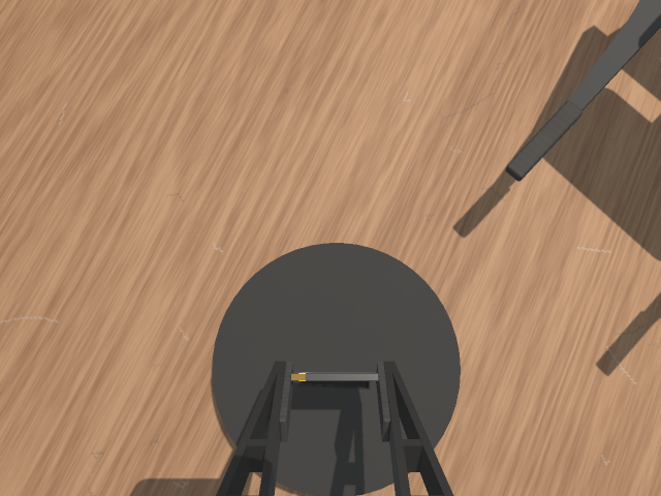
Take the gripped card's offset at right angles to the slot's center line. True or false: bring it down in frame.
True
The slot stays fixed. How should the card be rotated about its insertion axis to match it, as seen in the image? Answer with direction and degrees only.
clockwise 3 degrees
